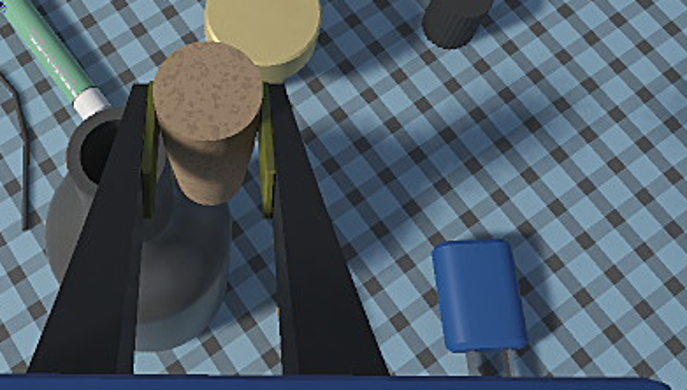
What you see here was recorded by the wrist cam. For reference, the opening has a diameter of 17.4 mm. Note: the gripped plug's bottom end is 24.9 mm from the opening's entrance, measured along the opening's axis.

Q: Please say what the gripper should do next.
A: Shift the gripped plug 19.4 mm to the left and 16.2 mm away from the viewer. Then slide it straight in.

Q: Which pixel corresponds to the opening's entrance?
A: [116, 154]

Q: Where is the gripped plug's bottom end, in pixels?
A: [210, 172]

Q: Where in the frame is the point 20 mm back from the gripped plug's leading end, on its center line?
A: [209, 135]

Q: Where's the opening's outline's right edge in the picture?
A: [153, 148]

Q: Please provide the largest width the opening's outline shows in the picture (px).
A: 75

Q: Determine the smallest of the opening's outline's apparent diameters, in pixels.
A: 69

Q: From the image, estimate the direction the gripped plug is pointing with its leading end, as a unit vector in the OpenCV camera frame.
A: [0.02, 0.42, 0.91]

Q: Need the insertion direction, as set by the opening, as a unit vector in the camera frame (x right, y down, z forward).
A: [0.01, 0.39, 0.92]

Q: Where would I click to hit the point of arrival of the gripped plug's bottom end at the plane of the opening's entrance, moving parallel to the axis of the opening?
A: [210, 207]

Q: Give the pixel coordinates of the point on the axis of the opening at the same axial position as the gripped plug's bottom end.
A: [105, 114]

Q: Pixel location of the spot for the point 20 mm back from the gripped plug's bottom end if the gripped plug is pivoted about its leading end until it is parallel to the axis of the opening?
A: [211, 138]
